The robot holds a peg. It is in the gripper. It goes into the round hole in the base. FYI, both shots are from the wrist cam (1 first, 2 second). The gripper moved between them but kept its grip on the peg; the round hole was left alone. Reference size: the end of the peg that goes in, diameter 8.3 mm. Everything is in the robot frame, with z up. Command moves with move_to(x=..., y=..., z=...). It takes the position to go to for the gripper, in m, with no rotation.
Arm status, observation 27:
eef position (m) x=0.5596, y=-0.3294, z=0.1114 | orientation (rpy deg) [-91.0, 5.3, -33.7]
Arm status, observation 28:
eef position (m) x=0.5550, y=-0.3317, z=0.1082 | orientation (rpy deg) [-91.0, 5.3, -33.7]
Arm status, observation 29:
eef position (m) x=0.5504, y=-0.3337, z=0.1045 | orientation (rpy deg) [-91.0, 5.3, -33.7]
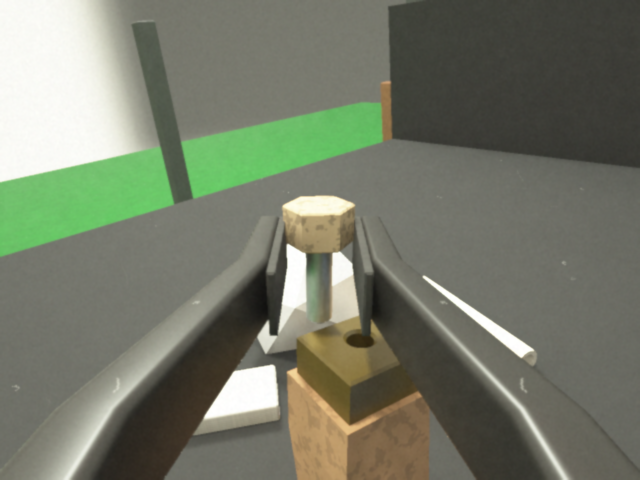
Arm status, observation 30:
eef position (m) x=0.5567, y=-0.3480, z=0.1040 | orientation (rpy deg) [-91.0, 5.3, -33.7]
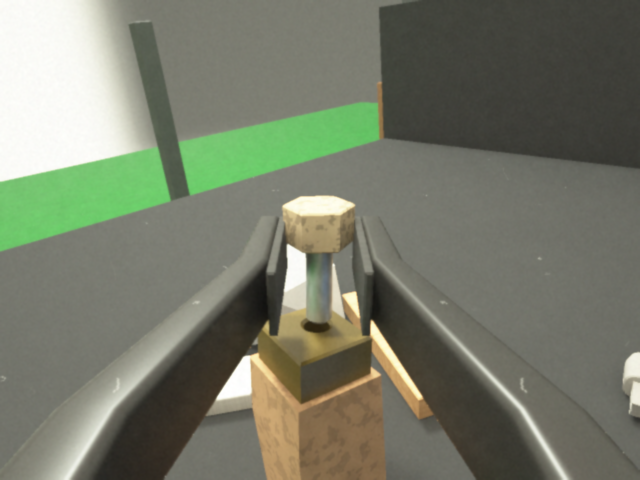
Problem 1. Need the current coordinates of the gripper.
x=0.5567, y=-0.3480, z=0.1040
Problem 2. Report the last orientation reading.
[-91.0, 5.3, -33.7]
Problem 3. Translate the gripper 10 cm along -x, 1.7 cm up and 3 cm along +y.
move_to(x=0.4567, y=-0.3180, z=0.1210)
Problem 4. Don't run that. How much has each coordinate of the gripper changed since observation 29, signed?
x=0.0063, y=-0.0143, z=-0.0005
